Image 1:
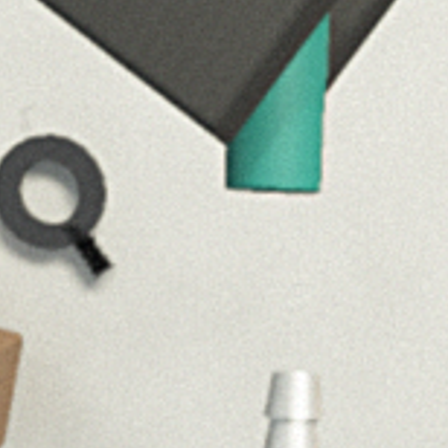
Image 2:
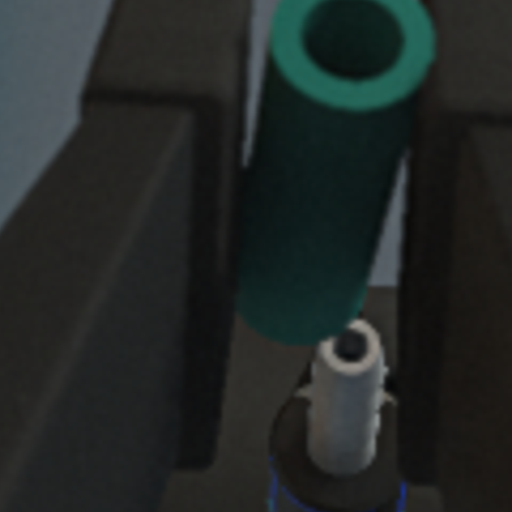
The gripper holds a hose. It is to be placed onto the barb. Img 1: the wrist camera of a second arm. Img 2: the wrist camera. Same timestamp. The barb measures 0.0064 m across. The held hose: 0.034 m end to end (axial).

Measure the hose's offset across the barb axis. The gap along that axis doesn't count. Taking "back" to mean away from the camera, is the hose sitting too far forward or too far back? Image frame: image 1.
too far back

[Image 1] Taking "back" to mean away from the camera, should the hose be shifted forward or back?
forward

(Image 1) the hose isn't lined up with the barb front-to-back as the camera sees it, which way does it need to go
forward, toward the camera

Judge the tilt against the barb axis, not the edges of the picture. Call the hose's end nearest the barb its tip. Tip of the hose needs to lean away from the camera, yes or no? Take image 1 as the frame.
No

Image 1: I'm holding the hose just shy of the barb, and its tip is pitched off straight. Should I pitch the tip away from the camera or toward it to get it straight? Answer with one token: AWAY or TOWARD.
TOWARD

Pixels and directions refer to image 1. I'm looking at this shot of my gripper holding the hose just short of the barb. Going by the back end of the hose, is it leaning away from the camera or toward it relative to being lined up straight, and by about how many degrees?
Toward the camera, 5°

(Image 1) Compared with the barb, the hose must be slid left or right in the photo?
Right

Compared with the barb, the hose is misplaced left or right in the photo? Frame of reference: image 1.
Left
